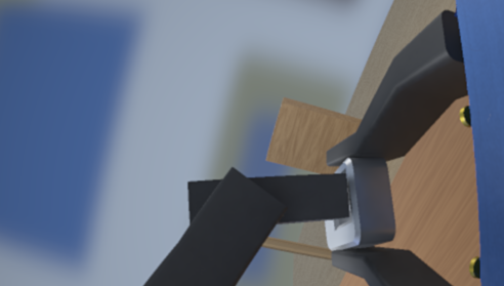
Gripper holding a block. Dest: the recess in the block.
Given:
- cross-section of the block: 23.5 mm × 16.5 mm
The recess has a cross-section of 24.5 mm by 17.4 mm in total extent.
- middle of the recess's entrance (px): (339, 201)
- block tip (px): (339, 198)
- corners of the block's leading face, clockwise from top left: (329, 182), (346, 173), (350, 217), (333, 220)
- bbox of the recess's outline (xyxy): [331, 173, 350, 226]
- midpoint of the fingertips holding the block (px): (258, 193)
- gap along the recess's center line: 1.9 mm
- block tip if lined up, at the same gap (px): (335, 202)
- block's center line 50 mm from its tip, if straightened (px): (212, 207)
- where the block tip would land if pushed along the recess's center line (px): (343, 198)
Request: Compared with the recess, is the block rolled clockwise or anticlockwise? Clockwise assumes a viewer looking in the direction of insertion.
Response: clockwise
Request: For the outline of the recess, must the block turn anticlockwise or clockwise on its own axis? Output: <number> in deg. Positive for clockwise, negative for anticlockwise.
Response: -6
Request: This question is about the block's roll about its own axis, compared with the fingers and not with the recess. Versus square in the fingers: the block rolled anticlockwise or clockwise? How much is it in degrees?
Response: 0°
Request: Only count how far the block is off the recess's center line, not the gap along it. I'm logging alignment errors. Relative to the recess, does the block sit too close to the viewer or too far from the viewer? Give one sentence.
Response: It sits too close to the viewer.
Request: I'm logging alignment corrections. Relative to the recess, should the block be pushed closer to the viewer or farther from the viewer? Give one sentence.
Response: It should be pushed farther from the viewer.
